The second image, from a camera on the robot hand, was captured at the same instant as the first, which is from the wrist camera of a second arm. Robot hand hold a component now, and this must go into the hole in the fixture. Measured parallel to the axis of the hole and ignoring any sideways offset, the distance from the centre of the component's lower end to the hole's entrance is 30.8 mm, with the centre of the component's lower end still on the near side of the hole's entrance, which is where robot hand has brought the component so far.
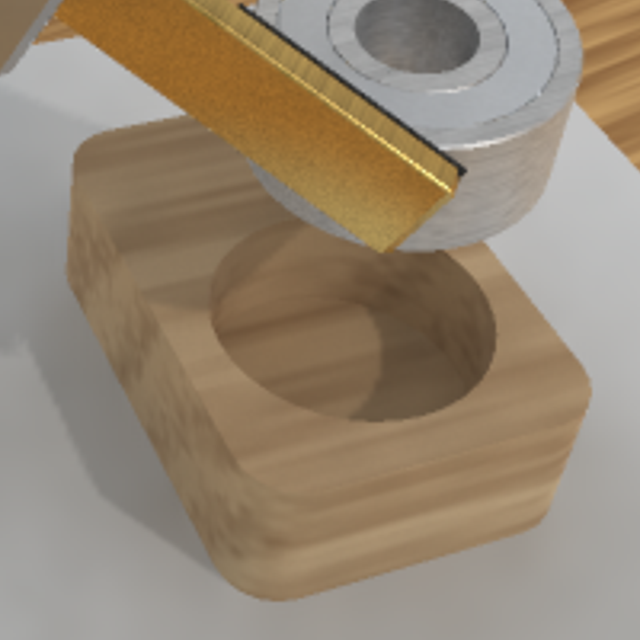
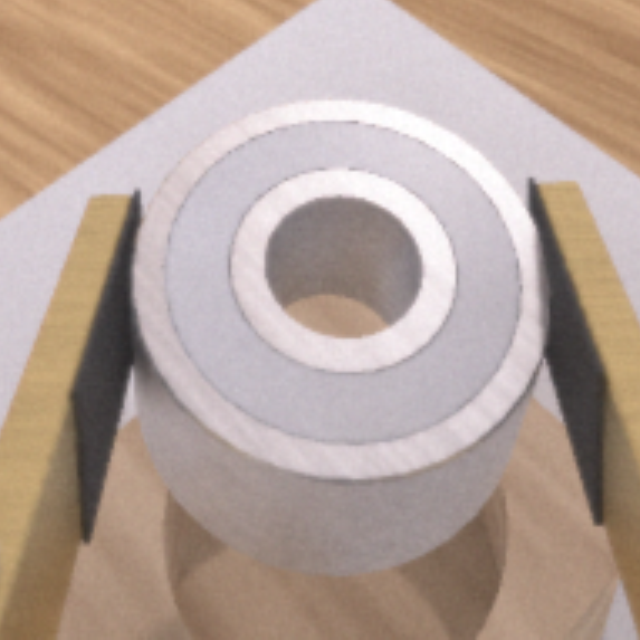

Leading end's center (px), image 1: (394, 135)
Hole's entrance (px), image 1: (351, 312)
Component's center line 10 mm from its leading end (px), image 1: (407, 75)
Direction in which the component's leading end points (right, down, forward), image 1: [-0.01, 0.68, 0.74]
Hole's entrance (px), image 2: (335, 511)
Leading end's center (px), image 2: (329, 362)
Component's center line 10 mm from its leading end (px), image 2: (338, 305)
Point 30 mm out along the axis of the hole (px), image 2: (330, 370)
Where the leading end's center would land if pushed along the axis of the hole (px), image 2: (334, 508)
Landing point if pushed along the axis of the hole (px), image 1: (354, 312)

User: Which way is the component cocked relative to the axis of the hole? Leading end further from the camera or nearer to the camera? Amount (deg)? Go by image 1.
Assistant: 5° further

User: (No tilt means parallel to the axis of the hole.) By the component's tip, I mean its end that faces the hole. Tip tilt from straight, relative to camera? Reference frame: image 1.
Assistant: 5° away from the camera.

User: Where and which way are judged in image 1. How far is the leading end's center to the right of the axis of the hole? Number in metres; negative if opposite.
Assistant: 0.000

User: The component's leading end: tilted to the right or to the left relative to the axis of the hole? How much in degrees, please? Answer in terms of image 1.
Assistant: 1° right
